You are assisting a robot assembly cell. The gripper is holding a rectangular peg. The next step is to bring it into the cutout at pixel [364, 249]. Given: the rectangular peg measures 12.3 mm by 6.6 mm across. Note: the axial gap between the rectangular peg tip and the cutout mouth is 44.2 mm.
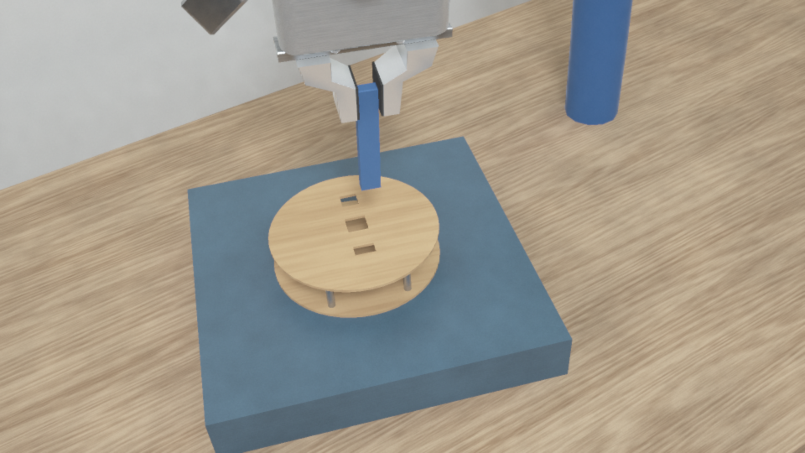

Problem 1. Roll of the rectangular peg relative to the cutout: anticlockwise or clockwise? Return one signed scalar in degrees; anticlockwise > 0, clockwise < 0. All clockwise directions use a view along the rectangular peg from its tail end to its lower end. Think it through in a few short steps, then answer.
Across its lower end, its midline runs from (361,187) to (378,184)
Matched to the cutout, that would run from (361,187) to (378,184)
So it's rolled about 0°
So: 0

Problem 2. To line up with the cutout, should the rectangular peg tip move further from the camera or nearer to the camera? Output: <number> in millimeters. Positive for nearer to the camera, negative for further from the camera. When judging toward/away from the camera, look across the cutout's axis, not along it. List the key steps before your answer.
Lower end at (370,186), cutout at (364,249)
Gap along the axis ≈ 44.2 mm
Pushed straight in, it lands at (375,238)
Its miss has a component of 9.2 px further from the camera
Scale that way ≈ 1.04 px/mm
Offset = 9.2 / 1.04 = 8.8 mm
So: 8.8

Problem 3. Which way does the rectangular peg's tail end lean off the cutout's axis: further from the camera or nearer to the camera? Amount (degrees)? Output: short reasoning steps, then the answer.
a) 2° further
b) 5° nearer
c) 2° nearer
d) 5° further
If it were straight, the rectangular peg would be seen about 51° from end-on
It's seen about 46° from end-on
Its tail end leans 51 - 46 = 5° nearer to the camera, so its lower end points further from the camera
So: b

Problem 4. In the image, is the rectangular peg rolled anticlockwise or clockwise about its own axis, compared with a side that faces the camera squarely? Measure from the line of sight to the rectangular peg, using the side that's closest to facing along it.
Anticlockwise

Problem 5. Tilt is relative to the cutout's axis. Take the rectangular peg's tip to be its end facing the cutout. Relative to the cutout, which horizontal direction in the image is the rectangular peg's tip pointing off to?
Left

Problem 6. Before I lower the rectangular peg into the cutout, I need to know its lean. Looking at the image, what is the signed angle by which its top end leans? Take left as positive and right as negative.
-2°

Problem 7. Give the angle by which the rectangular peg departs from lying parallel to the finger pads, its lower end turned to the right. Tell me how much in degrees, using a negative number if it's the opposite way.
0
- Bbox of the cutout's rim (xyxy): [352, 242, 376, 255]
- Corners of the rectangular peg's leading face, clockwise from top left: (360,184), (377,181), (379,187), (362,190)
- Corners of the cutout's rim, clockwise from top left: (352,247), (373,242), (376,251), (355,255)
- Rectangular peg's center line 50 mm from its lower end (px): (367,123)
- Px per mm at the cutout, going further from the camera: 1.1
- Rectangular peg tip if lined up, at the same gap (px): (358,196)
